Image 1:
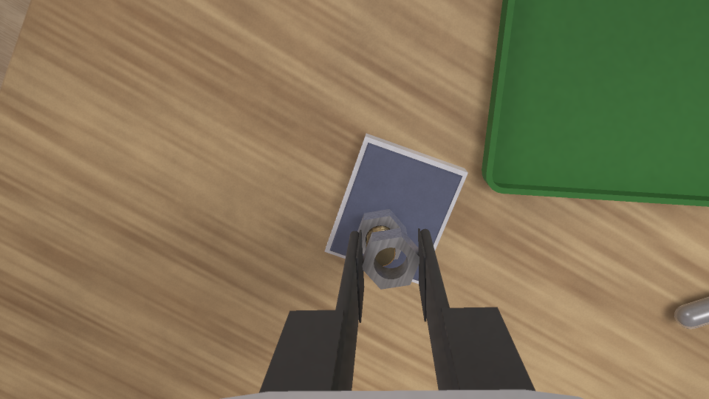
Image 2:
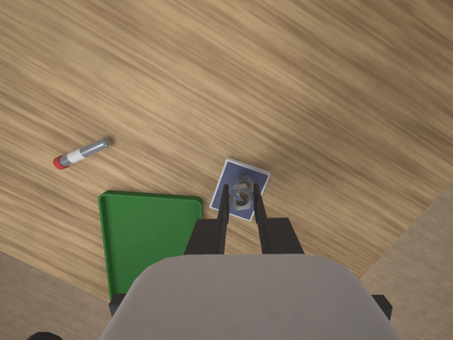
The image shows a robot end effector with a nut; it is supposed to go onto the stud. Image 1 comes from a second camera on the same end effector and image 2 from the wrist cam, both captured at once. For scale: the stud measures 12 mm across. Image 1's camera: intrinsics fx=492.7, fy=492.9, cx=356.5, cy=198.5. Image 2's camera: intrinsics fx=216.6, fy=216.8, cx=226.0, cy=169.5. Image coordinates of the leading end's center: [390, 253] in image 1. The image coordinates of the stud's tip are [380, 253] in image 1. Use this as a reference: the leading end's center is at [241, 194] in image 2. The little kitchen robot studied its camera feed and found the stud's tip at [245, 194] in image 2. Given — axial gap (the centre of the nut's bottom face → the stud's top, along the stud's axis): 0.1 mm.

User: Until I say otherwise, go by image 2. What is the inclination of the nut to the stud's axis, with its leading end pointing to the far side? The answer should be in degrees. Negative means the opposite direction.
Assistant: 0.0
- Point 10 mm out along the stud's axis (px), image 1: [380, 263]
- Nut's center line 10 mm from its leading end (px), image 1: [390, 263]
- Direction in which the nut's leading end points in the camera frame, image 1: [0.05, -0.27, 0.96]
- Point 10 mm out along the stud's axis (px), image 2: [245, 199]
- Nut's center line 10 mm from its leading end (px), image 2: [241, 199]
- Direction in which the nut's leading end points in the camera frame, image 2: [0.05, -0.27, 0.96]
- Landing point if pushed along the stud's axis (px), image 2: [241, 194]
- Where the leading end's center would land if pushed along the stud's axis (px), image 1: [390, 252]
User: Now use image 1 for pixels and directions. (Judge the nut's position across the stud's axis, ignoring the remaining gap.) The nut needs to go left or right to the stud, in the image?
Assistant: Left
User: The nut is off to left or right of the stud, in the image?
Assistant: Right
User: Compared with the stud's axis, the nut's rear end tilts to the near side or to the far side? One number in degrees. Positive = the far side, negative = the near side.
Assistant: 0.0
